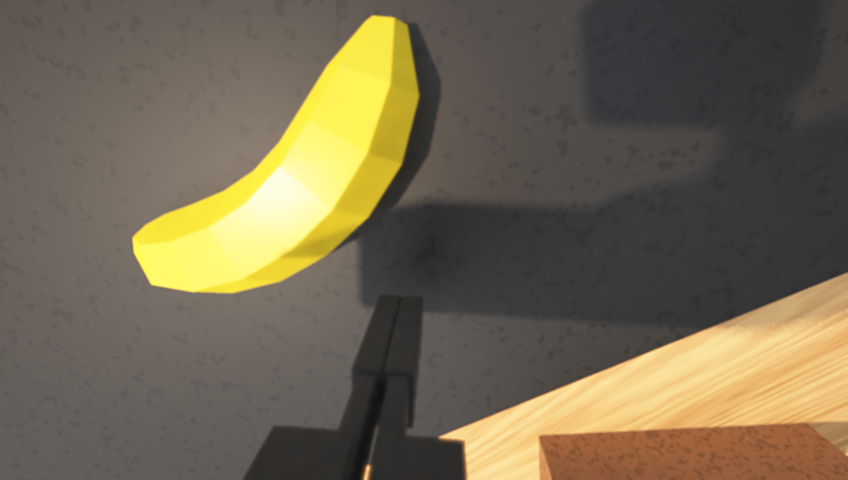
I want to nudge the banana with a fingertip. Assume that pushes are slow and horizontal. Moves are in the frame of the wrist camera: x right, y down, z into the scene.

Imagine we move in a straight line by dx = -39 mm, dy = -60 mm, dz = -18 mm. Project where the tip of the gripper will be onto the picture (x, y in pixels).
[250, 106]

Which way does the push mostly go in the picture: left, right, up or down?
up

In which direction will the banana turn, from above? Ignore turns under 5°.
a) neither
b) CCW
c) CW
b
